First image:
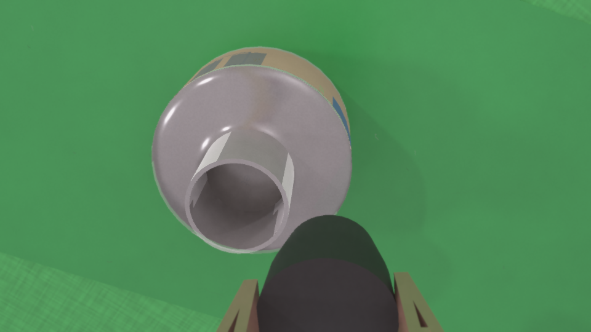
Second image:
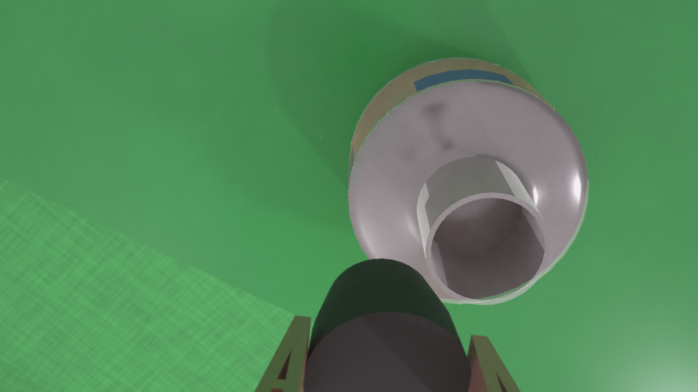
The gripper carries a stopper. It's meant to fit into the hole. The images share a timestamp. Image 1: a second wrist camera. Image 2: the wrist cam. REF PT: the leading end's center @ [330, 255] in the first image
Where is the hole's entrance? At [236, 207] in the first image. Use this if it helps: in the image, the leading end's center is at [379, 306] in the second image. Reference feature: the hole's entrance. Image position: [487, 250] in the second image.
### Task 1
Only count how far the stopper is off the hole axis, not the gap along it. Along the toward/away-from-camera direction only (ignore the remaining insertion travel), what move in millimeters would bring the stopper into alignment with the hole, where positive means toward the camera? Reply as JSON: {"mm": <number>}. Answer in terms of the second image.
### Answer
{"mm": -11.0}
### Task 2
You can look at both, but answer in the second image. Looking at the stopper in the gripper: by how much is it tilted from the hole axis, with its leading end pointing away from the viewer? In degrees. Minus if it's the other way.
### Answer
-1
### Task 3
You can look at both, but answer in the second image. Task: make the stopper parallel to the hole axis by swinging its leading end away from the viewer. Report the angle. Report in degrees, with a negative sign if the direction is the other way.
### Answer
1
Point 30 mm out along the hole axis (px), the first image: [222, 247]
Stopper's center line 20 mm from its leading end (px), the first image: [328, 292]
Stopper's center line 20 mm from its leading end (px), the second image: [384, 351]
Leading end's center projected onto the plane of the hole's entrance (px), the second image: [375, 241]
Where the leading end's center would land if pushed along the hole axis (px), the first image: [330, 201]
